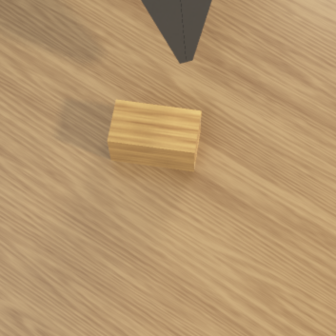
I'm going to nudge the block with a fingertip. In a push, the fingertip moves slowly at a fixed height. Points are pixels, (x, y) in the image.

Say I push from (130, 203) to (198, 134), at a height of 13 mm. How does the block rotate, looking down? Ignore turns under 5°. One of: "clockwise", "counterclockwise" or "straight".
counterclockwise
